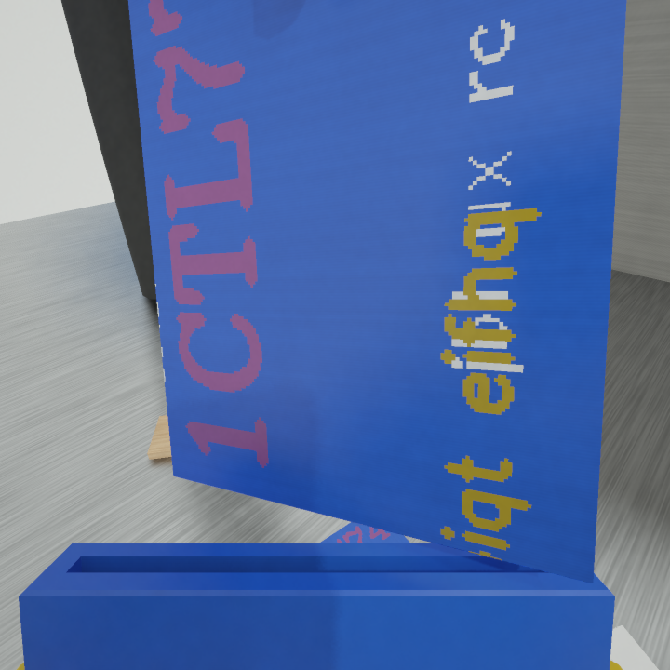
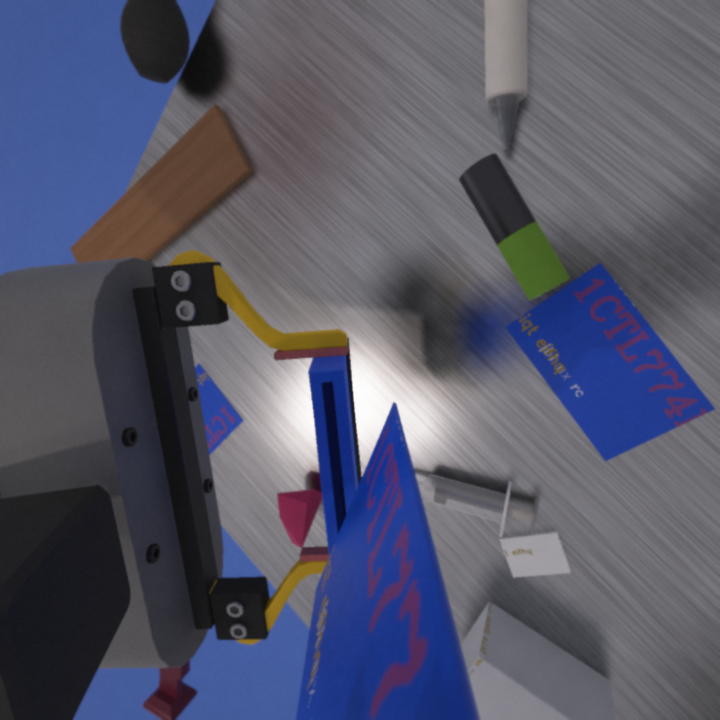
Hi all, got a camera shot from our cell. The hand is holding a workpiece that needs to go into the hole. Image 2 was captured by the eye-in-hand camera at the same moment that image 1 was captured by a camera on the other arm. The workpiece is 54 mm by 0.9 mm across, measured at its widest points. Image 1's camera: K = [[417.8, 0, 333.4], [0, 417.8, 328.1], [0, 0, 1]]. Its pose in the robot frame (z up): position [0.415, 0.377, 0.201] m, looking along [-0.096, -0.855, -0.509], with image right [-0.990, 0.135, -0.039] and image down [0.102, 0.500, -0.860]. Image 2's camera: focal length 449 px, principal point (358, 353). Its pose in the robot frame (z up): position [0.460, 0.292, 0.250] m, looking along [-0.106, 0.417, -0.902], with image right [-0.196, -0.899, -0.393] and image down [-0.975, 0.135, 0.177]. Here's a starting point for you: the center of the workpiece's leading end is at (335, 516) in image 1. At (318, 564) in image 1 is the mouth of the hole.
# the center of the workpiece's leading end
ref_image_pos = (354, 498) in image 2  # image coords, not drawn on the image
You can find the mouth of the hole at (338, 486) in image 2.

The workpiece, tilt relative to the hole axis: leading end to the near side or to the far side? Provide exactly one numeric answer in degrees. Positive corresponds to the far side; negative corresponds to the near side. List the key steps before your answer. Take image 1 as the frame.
If it were straight, the workpiece would be seen about 60° from end-on
It's seen about 58° from end-on
Its back end leans 60 - 58 = 2° to the near side, so its leading end points to the far side
Final answer: 2
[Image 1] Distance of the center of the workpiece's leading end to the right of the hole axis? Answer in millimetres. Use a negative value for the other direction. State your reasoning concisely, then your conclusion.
Leading end at (335, 516), hole at (318, 564)
Gap along the axis ≈ 3.3 mm
Pushed straight in, it lands at (335, 542)
Its miss has a component of 17.6 px right
Scale that way ≈ 8.4 px/mm
Offset = 17.6 / 8.4 = 2.1 mm
Final answer: 2.1
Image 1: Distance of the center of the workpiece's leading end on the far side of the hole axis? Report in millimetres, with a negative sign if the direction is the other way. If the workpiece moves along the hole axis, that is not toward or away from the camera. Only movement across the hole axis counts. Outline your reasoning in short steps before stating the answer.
Image 1: leading end at (335, 516), hole at (318, 564)
Image 2: leading end at (354, 498), hole at (338, 486)
Let g be the gap along the axis, d the offset away from image 1's camera, and s the offset to the right in image 1
s ≈ 2.1 mm
In image 1 it looks 5.1 mm out along the axis: 0.81 g + 0.58 d - 0.01 s = 5.1
In image 2 it looks 4.3 mm across the axis (right is positive): 0.99 d + 0.15 s = 4.3
Solving: g = 3.4 mm, d = 4.0 mm
Final answer: 4.0
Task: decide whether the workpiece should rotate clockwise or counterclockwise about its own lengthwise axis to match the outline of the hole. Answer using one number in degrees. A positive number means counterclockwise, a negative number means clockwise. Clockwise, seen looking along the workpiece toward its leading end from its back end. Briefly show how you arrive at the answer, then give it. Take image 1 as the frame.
Across its leading end, its midline runs from (182, 477) to (575, 577)
Matched to the hole, that would run from (128, 523) to (544, 509)
So it's rolled about 26° clockwise
Final answer: 26
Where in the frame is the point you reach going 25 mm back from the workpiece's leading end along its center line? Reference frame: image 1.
(328, 314)
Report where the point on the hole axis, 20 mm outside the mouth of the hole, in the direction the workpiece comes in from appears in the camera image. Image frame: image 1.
(317, 393)
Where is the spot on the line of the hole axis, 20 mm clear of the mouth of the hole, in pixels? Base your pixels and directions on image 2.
(336, 531)
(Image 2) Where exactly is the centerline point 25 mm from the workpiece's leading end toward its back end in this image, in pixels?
(352, 560)
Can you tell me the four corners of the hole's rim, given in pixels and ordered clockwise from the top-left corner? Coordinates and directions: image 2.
(321, 382), (332, 381), (353, 580), (342, 581)
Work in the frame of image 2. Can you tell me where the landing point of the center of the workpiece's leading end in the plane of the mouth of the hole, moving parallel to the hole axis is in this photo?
(354, 492)
